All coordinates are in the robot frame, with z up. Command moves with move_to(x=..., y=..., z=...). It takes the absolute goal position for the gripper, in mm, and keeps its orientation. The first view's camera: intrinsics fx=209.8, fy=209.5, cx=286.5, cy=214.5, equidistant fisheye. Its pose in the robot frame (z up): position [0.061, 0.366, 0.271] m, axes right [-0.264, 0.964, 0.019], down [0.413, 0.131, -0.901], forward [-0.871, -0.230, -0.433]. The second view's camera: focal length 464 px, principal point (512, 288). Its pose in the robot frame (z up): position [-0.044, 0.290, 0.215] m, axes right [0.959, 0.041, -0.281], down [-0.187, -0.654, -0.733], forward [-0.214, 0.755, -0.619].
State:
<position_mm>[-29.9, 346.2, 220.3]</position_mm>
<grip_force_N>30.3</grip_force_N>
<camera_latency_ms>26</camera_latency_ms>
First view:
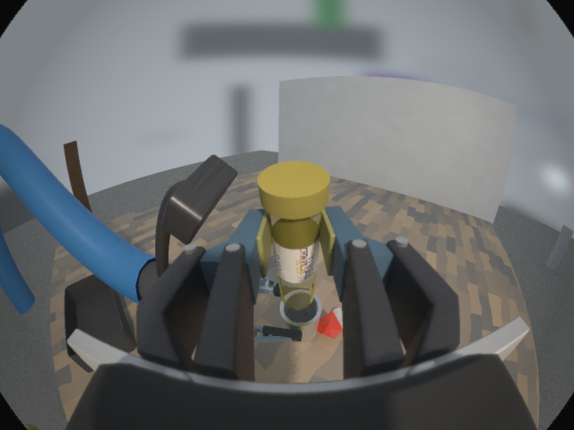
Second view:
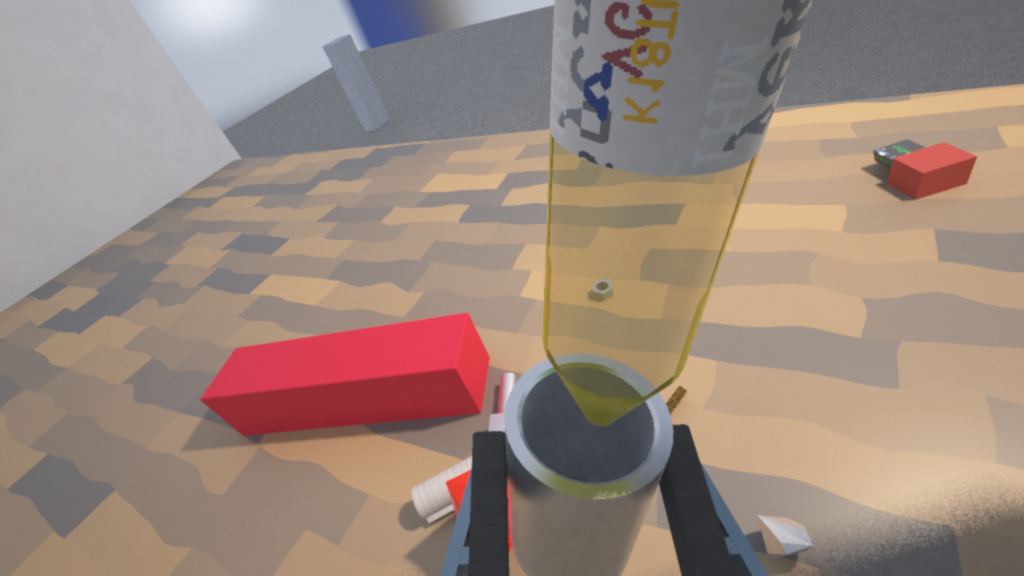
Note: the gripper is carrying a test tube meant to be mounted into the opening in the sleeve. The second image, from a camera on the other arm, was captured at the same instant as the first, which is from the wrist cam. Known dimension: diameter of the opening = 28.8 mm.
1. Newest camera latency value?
26 ms
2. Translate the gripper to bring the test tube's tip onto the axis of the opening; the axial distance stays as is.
move_to(x=-31.9, y=348.2, z=220.8)
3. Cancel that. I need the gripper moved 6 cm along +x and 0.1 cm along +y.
move_to(x=30.1, y=347.2, z=220.3)
